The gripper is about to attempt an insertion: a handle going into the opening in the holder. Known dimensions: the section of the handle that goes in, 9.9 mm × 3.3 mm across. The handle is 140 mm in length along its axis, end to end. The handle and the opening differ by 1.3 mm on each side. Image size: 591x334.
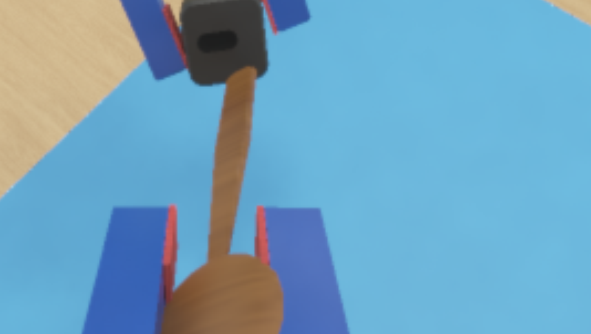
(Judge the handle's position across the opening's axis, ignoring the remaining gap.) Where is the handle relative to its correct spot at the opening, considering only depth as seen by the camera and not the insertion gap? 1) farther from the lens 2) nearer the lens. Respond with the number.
1
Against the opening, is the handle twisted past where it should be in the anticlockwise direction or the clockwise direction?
anticlockwise
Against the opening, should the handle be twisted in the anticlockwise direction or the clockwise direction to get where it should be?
clockwise
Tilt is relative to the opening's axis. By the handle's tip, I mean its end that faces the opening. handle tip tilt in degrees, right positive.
3
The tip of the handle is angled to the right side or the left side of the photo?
It is angled to the right side.
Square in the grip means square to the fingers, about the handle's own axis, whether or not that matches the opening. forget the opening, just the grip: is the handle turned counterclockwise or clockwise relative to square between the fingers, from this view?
counterclockwise
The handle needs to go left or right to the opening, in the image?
Left
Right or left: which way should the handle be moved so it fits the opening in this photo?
left
